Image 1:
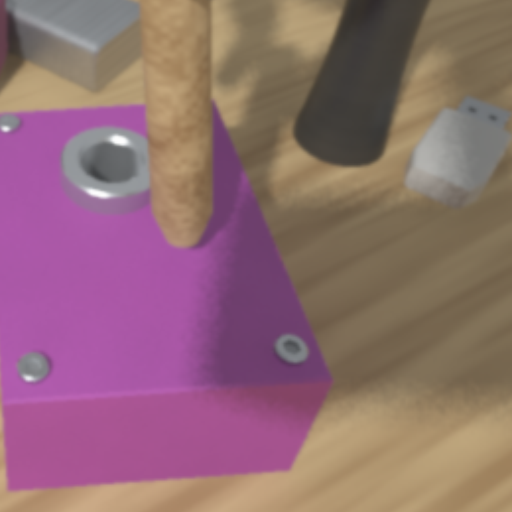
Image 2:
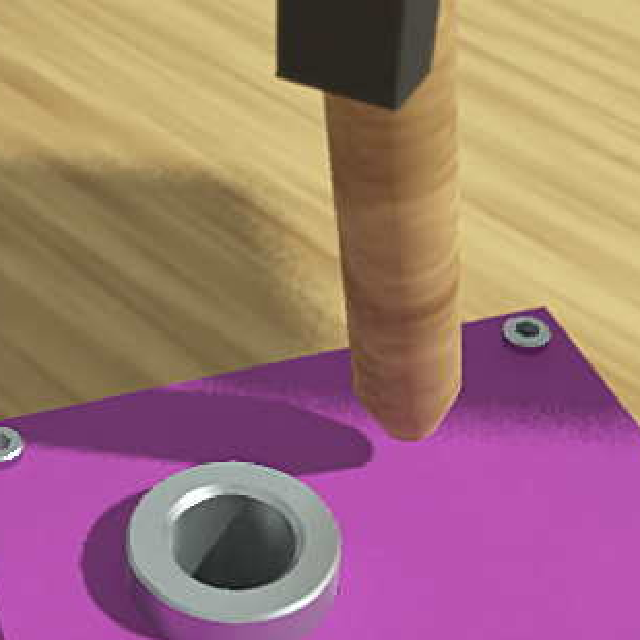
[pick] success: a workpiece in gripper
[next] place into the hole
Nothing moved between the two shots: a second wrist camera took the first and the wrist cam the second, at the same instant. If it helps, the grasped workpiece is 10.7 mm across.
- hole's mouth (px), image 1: [111, 159]
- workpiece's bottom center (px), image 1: [182, 236]
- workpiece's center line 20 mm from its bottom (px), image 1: [179, 144]
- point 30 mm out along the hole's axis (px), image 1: [122, 37]
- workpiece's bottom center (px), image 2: [409, 417]
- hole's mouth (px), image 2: [233, 535]
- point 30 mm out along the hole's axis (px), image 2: [242, 293]
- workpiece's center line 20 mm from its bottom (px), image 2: [401, 289]
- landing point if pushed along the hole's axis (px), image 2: [408, 423]
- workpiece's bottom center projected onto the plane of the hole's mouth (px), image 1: [182, 239]

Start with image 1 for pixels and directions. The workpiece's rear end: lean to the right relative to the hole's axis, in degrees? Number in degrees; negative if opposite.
-9.0

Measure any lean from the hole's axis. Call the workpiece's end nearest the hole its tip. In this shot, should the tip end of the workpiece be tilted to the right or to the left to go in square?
It should be tilted to the left.

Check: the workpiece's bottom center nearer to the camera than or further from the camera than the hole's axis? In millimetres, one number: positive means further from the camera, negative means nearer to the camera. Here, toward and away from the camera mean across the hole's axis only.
-18.7

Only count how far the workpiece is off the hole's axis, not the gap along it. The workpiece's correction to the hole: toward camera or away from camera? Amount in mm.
Away from camera, 18.7 mm.

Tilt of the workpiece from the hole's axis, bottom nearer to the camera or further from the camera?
nearer

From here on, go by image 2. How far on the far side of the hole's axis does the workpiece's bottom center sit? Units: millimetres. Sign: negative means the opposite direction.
18.1
